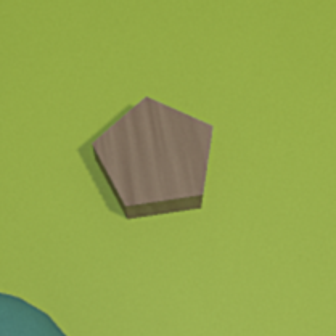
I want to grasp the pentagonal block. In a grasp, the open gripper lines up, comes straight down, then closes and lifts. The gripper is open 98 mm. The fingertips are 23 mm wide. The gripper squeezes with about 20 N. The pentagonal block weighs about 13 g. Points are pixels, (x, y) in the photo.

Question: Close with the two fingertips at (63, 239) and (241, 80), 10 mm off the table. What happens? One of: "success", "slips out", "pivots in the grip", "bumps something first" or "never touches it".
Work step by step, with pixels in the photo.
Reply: Way in: clear.
The fingers overlap it by 4 mm from their tips.
Width at the pads: 47 mm
Once gripped, the pads press on it head-on.
Weight: about 13 g
Center of mass: (156, 160), 0 mm horizontally from the middle of where it's gripped
The pads can hold that.
Answer: success
